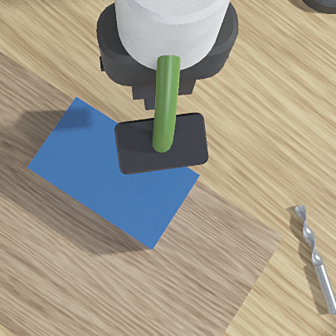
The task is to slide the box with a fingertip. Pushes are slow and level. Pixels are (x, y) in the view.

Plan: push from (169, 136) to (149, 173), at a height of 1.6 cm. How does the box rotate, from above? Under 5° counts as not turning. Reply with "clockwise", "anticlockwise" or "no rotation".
clockwise

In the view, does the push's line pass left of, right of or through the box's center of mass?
Right of it

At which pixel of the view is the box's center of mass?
(114, 174)

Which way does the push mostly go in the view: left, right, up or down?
down
